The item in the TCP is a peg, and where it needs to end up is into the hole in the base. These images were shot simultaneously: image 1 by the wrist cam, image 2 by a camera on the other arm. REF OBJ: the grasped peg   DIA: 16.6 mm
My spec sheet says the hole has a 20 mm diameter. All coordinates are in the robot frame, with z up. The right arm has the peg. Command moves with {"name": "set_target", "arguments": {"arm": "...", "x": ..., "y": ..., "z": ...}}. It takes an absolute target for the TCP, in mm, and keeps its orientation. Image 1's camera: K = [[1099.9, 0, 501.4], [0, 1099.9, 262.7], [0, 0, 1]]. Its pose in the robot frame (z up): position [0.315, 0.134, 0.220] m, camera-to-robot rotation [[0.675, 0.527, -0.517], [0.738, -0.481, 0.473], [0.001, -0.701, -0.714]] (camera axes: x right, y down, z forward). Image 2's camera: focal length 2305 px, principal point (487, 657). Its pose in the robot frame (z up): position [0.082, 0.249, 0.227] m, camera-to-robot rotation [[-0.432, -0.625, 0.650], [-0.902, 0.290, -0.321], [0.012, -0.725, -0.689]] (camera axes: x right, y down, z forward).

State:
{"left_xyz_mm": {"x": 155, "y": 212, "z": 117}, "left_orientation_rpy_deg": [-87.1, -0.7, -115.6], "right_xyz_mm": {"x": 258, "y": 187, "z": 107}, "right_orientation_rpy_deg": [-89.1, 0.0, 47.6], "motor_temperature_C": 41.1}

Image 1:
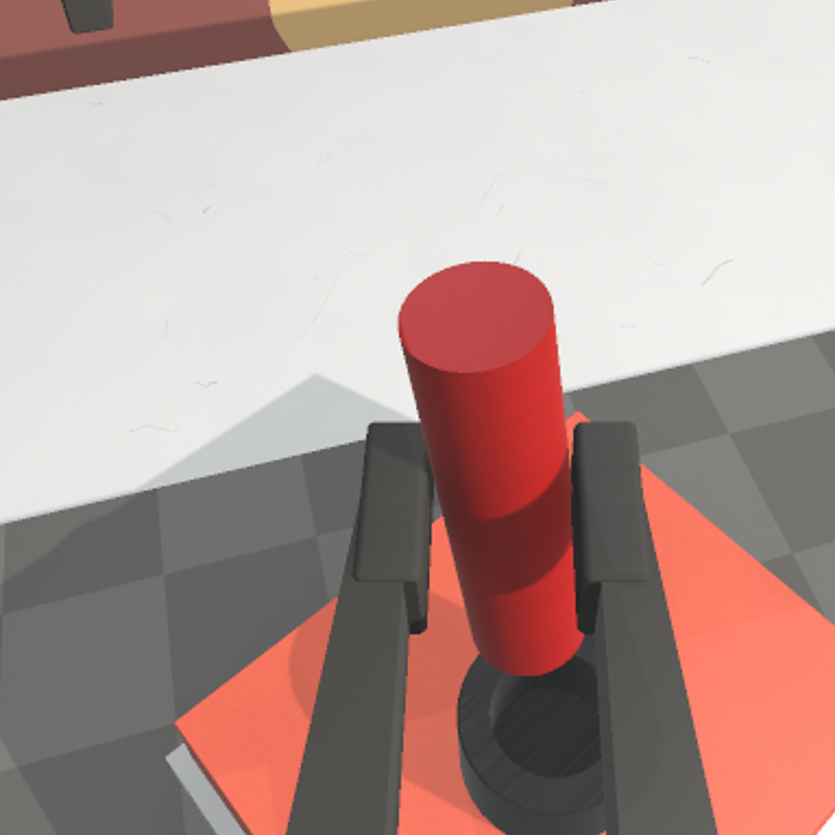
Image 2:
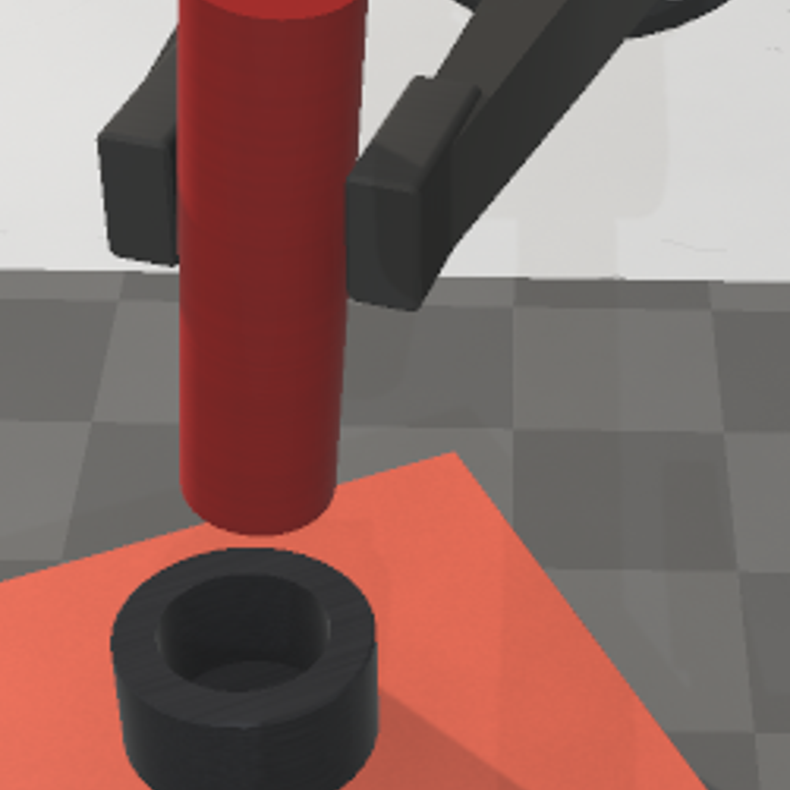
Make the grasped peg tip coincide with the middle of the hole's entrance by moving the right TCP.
{"name": "set_target", "arguments": {"arm": "right", "x": 263, "y": 188, "z": 82}}
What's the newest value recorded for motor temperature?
41.1 C
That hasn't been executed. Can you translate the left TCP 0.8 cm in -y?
{"name": "set_target", "arguments": {"arm": "left", "x": 155, "y": 204, "z": 117}}
